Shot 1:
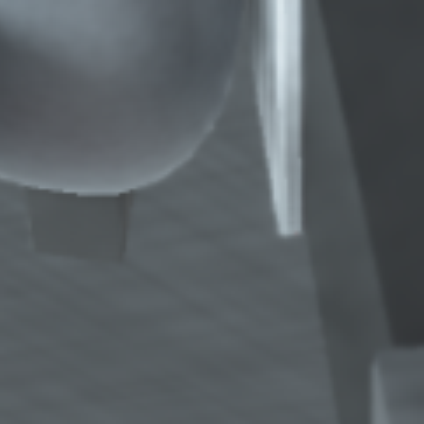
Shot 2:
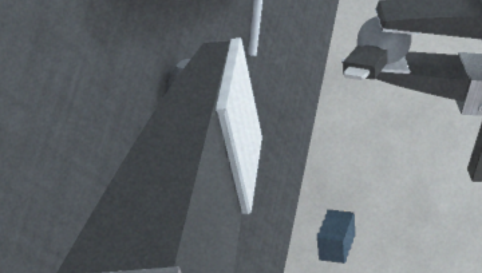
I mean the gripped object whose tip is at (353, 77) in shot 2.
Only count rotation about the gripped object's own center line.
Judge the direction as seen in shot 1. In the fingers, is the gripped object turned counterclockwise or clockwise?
Clockwise
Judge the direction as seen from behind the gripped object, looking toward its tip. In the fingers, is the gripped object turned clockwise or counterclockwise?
Clockwise
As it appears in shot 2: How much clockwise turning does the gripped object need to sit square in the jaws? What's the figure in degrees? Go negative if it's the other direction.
12.8
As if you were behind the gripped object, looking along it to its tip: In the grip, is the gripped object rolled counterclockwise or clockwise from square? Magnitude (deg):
12.8° clockwise
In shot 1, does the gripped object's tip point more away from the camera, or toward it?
Away
